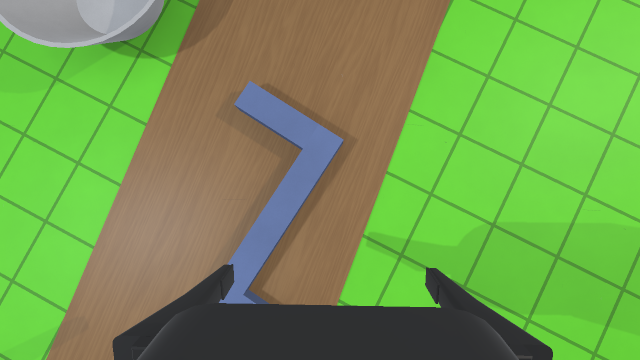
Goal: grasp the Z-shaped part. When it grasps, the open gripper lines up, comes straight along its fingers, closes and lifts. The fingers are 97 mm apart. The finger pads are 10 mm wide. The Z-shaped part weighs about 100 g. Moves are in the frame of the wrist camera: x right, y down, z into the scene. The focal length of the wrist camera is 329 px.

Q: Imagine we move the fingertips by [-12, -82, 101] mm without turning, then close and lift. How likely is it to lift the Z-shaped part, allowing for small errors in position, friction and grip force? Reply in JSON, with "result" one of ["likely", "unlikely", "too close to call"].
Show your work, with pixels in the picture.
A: Open fingertips: [251, 137] and [370, 138]
Their height above the table: 10 mm
Way in: clear.
The fingers overlap it by 8 mm from their tips.
Width at the pads: 53 mm
Once gripped, the pads press on it about 20° from head-on.
Weight: about 100 g
Center of mass: [275, 220]
The pads can hold that.
Answer: {"result": "likely"}

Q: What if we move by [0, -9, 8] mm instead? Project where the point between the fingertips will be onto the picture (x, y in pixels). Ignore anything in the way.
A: [328, 253]

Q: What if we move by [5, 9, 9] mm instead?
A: [337, 286]
